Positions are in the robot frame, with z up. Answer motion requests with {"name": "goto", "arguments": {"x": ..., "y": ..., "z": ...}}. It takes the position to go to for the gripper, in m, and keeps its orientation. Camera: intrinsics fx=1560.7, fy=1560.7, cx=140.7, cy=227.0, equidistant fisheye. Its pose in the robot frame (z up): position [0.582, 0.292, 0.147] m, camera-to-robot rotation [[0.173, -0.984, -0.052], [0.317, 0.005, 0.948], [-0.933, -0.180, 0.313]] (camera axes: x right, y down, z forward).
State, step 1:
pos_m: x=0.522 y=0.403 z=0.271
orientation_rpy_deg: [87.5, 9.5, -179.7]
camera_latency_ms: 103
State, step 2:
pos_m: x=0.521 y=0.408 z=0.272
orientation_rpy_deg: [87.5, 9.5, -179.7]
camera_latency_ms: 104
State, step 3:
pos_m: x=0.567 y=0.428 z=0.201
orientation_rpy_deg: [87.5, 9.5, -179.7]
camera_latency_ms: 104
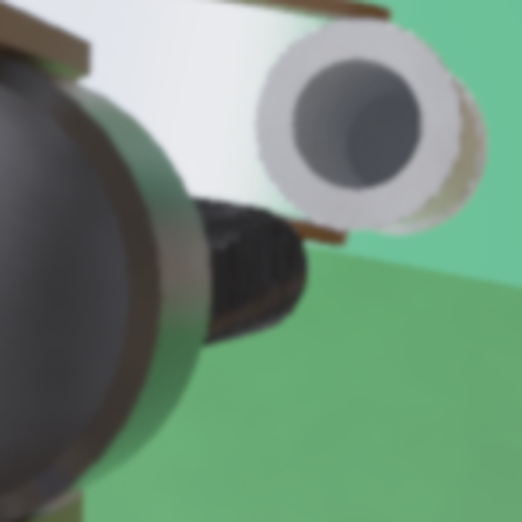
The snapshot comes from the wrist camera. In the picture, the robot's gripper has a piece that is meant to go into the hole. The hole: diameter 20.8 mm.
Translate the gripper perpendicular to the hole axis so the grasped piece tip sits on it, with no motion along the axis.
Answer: {"name": "goto", "arguments": {"x": 0.592, "y": 0.429, "z": 0.190}}
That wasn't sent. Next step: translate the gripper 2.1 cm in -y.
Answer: {"name": "goto", "arguments": {"x": 0.567, "y": 0.407, "z": 0.201}}
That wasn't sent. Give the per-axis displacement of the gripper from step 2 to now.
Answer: x=0.046 y=0.020 z=-0.071
